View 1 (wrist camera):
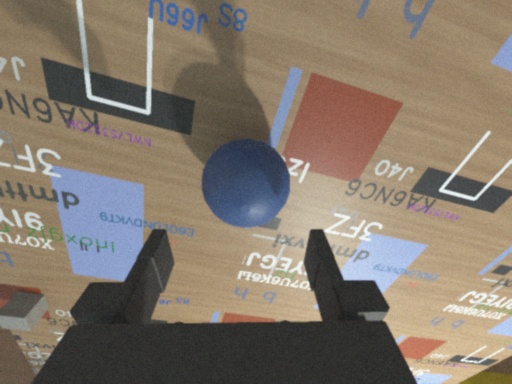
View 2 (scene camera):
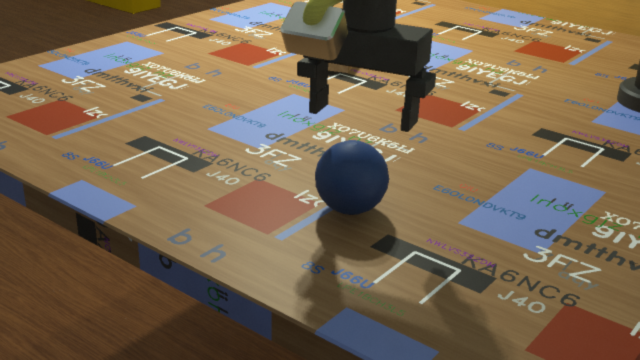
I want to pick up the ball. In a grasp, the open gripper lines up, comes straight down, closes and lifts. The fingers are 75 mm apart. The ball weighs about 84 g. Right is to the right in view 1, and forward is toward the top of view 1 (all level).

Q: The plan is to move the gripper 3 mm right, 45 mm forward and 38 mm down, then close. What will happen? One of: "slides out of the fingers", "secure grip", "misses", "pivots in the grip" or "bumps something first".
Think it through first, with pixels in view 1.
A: Open fingertips: (179, 143) and (305, 145)
Their height above the table: 47 mm
Way in: clear.
The fingers overlap it by 7 mm from their tips.
They meet a corner or a slope.
That's too steep for friction to hold.
Answer: slides out of the fingers

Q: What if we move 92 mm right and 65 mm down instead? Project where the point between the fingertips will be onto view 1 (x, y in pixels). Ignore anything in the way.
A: (355, 186)

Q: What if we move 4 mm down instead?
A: (239, 242)
